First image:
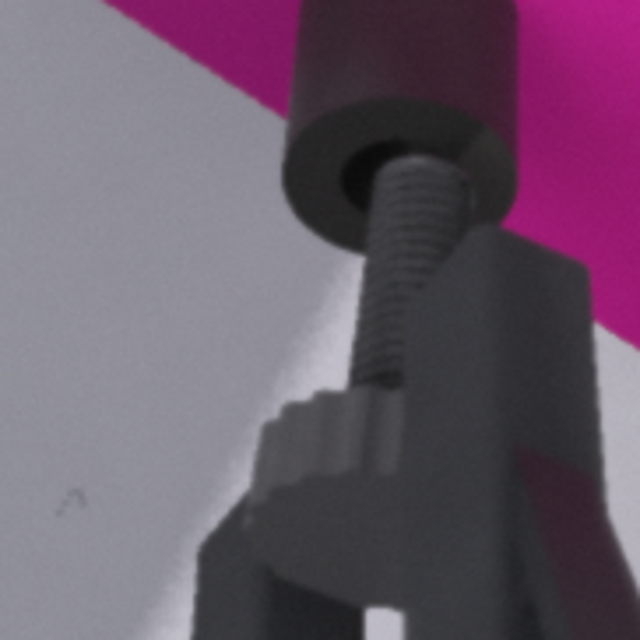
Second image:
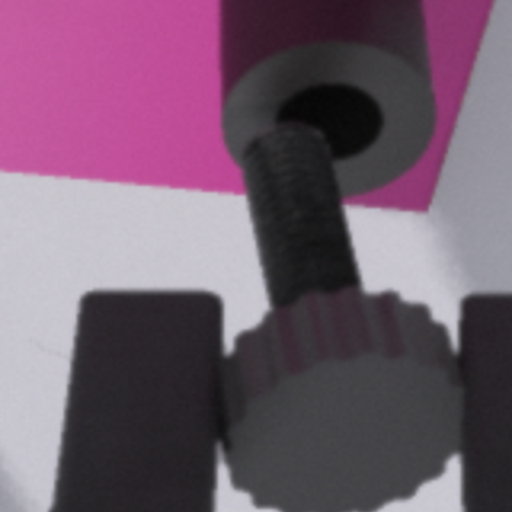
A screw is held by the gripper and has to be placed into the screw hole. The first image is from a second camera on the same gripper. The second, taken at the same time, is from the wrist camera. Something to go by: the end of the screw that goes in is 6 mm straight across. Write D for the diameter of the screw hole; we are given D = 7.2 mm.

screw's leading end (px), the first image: [425, 184]
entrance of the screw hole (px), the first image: [399, 181]
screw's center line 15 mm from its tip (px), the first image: [397, 407]
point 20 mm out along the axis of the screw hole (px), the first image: [384, 457]
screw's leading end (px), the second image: [284, 153]
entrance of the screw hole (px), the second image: [329, 122]
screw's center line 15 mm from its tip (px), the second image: [324, 330]
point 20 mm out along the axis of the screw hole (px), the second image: [346, 361]
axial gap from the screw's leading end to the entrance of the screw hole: 2.7 mm
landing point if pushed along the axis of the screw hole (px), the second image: [282, 124]
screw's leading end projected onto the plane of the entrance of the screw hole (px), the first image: [426, 151]
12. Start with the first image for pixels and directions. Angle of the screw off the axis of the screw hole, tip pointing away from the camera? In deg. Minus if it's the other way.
-6
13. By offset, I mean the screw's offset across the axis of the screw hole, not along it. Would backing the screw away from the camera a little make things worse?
No
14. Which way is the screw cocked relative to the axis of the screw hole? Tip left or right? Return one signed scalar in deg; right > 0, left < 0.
4
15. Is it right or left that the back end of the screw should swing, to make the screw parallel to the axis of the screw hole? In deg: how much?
4° right
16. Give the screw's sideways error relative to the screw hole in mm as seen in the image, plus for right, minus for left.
+1.5 mm
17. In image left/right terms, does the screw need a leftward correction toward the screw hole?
Yes
